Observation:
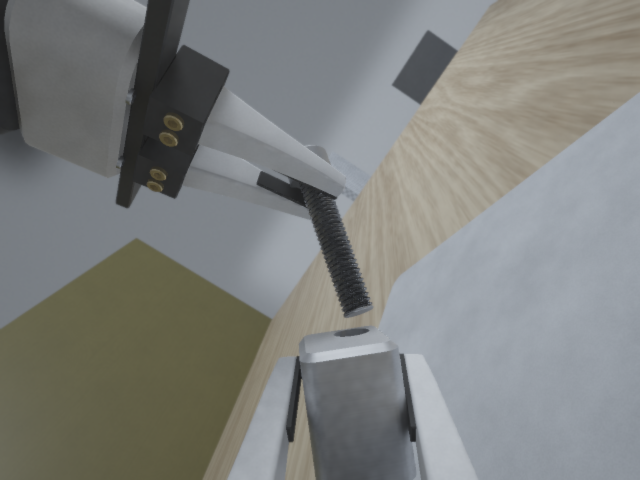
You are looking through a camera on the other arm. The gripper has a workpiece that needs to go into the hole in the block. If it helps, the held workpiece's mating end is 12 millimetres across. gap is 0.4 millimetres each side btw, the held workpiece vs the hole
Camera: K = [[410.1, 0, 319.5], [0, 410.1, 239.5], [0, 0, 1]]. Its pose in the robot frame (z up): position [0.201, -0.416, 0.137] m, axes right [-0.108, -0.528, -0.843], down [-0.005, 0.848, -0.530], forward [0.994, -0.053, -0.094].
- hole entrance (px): [351, 332]
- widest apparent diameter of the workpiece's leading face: 32 px
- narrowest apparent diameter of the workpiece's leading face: 4 px
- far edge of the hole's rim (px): [351, 329]
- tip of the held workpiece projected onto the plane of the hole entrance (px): [361, 329]
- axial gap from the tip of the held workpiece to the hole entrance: 6.1 mm
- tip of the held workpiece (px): [359, 312]
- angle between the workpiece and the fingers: 59 degrees
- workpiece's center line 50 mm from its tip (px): [317, 194]

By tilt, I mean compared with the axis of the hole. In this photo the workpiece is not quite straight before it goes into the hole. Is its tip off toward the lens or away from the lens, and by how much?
Toward the lens, 16°

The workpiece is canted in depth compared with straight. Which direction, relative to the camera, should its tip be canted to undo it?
Away from the camera
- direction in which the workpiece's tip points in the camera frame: [0.30, 0.90, -0.32]

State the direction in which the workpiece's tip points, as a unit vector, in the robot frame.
[-0.36, 0.62, -0.70]

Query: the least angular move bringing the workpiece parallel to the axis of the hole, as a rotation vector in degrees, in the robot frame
[9, -11, -14]
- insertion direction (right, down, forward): [0.14, 0.99, -0.04]

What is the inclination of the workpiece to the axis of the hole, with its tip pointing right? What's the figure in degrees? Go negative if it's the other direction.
11

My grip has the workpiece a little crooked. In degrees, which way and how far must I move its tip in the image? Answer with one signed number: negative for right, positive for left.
11°
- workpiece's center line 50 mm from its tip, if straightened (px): [340, 177]

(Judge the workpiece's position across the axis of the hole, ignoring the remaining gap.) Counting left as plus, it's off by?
-3.7 mm

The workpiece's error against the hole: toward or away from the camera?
Away

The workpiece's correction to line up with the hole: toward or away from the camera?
Toward
